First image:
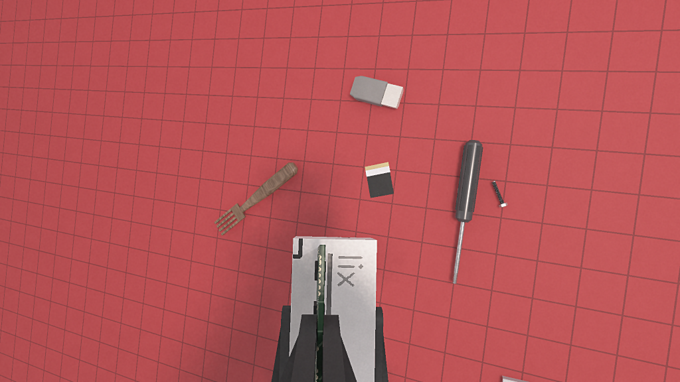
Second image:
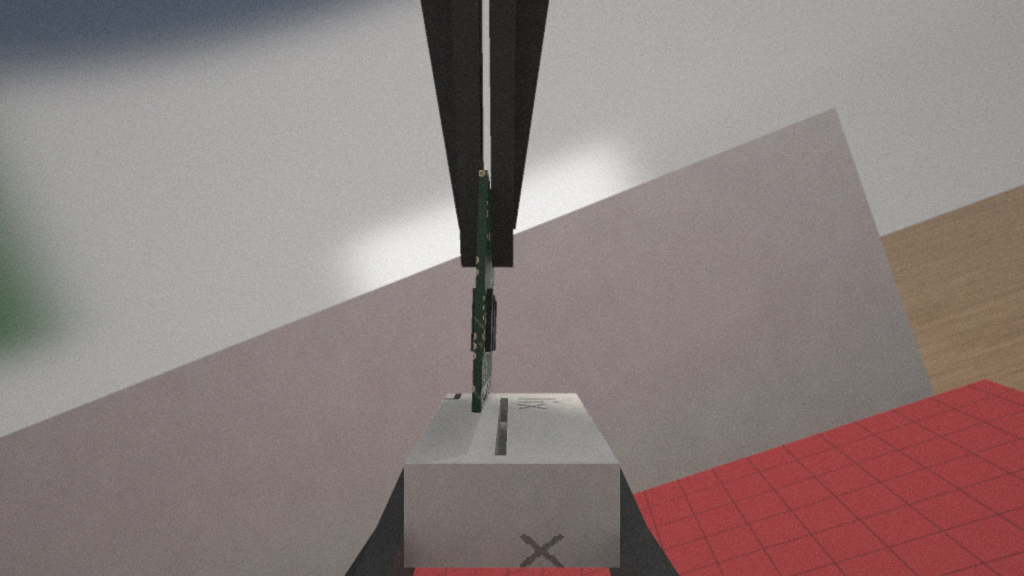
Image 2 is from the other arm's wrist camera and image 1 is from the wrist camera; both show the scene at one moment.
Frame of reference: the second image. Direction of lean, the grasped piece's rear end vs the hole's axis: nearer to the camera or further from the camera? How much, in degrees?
6 degrees further
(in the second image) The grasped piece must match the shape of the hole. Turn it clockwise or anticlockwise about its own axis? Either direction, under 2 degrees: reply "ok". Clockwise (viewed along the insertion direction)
ok
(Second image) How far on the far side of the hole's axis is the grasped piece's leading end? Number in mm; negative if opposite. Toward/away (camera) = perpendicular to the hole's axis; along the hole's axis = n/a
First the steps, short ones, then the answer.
The second image: leading end at (483, 399), hole at (502, 420)
The first image: leading end at (318, 309), hole at (328, 314)
Let g be the gap along the axis, d the offset away from the second image's camera, and s the offset to the right in the second image
s ≈ -4.0 mm
In the second image it looks 4.3 mm out along the axis: 0.97 g + 0.23 d = 4.3
In the first image it looks -1.9 mm out along the axis: 0.25 g - 0.97 d + 0.05 s = -1.9
Solving: g = 3.8 mm, d = 2.7 mm
=> 2.7
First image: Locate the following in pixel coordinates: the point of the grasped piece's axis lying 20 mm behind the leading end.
(318, 318)
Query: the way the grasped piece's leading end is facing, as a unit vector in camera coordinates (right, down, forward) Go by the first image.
[-0.07, 0.17, 0.98]
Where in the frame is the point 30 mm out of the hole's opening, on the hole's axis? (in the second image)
(502, 272)
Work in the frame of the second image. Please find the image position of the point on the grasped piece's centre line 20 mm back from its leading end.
(486, 303)
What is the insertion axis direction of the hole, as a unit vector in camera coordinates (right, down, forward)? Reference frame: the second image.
[0.00, 1.00, 0.00]
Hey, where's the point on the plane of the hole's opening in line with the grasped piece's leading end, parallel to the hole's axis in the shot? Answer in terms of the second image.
(483, 417)
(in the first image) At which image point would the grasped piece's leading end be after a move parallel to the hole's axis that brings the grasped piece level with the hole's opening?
(318, 307)
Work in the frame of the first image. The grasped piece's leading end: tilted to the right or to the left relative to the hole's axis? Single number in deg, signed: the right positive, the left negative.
-2
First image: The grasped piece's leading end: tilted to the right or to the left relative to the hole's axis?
left
